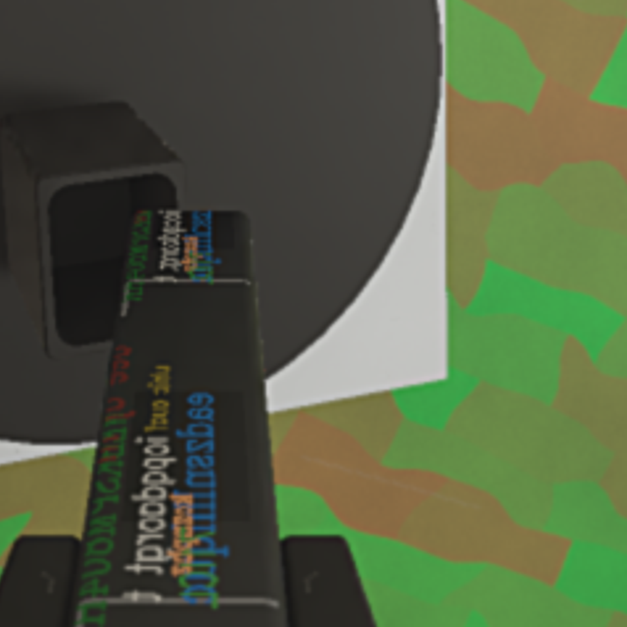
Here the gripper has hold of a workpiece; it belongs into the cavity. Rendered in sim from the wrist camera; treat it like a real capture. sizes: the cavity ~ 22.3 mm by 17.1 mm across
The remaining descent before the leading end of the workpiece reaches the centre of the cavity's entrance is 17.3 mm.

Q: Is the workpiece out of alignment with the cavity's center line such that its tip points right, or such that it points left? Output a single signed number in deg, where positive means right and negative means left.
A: 17

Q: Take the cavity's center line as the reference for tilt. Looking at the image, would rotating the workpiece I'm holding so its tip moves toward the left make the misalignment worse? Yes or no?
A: No

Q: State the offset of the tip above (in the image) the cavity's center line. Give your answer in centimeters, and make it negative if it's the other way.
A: 0.3

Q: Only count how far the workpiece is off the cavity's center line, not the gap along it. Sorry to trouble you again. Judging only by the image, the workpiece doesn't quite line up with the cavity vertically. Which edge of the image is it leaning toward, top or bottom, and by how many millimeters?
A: Top, 3 mm

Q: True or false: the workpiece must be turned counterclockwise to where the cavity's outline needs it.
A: True

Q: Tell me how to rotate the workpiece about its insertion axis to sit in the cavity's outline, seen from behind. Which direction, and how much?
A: Counterclockwise, 2 degrees

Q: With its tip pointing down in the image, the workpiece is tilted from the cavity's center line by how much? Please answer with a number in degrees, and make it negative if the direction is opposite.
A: -1

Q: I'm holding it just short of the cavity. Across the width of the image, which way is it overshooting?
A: To the right.

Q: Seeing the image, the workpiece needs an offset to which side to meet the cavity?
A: The left

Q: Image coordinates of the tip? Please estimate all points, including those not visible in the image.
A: (190, 285)

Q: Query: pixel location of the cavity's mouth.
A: (116, 259)

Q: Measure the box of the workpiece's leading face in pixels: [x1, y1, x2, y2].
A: [136, 214, 244, 354]

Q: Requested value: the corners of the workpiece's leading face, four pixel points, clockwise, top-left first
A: (136, 214), (244, 214), (243, 354), (138, 354)

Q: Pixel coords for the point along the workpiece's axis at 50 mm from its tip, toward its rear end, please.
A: (183, 537)

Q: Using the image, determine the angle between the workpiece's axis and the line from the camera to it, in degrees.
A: 24°

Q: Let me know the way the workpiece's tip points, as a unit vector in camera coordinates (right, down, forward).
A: [0.00, -0.20, 0.98]

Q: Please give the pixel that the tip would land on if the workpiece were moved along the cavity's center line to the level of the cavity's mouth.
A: (153, 235)
